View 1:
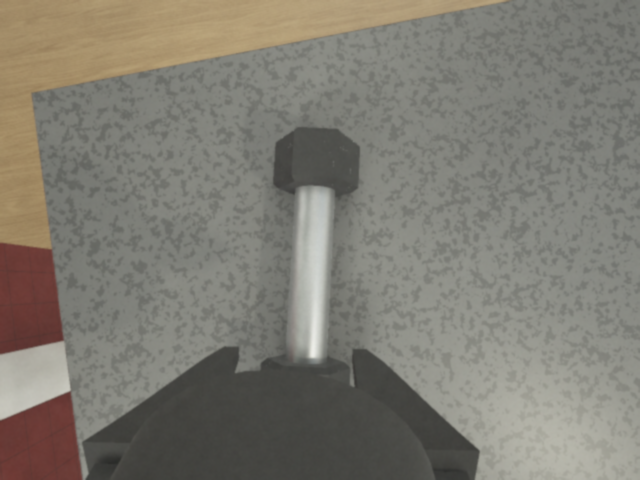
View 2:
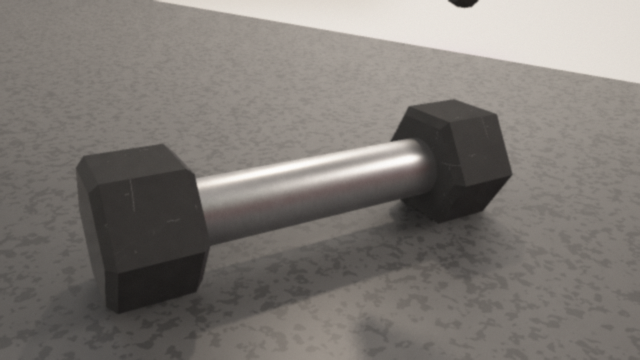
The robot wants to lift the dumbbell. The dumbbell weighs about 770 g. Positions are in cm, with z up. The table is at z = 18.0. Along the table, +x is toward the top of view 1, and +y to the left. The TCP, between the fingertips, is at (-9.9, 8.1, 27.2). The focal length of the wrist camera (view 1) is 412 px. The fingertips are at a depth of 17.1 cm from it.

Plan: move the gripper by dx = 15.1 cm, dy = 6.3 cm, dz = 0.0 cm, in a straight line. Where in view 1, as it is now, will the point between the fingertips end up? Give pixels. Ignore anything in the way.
(159, 14)

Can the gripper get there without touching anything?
Yes

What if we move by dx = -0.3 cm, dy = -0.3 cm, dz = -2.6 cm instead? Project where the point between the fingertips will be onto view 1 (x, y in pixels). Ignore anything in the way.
(304, 350)

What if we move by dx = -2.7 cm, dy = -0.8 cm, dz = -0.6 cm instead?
(315, 417)

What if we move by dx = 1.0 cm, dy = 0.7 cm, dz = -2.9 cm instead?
(284, 322)

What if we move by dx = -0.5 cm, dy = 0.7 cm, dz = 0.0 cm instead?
(279, 366)

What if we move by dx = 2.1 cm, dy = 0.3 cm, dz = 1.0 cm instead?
(287, 303)

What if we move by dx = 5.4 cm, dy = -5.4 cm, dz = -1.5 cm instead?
(414, 229)

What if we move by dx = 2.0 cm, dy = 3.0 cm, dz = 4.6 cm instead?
(189, 310)

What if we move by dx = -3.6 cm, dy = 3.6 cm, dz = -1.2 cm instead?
(214, 433)
